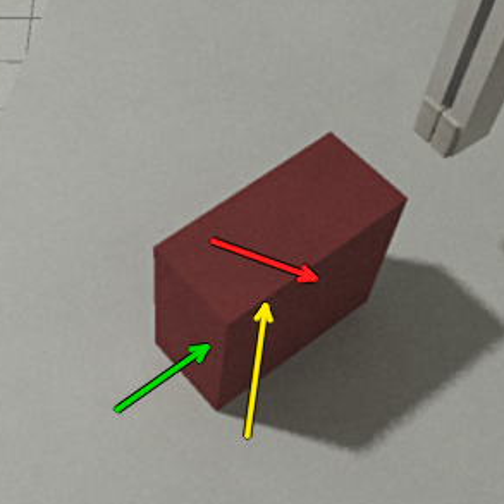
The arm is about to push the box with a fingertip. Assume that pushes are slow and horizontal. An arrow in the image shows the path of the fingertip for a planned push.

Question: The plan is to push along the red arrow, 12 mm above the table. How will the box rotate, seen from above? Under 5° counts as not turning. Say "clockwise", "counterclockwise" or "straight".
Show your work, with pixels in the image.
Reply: The push goes from (212, 240) to (314, 278).
In the image, it goes mostly right.
The center of mass is at (271, 276). Projected to the push's height, it's at (265, 304).
The push's line passes above the center of mass.
Pushing right, above the center of mass, turns it clockwise.
Answer: clockwise
